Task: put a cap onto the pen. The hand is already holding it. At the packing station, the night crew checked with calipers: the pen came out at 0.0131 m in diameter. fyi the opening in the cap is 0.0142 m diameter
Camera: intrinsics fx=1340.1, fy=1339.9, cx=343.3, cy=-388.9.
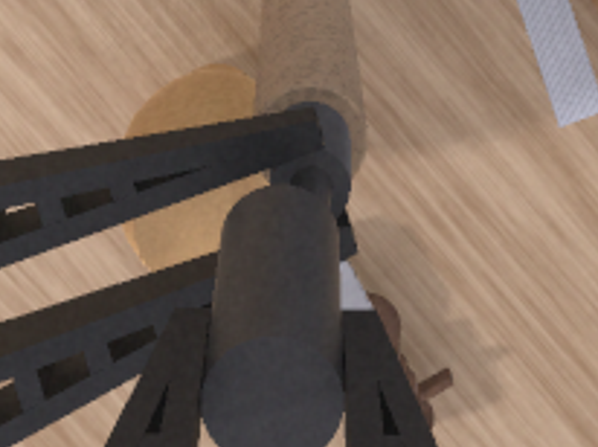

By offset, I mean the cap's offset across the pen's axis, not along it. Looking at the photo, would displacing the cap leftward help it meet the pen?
No

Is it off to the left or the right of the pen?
left

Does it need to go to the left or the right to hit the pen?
right

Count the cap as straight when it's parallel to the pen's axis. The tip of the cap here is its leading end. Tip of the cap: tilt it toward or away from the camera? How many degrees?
Away, 6°
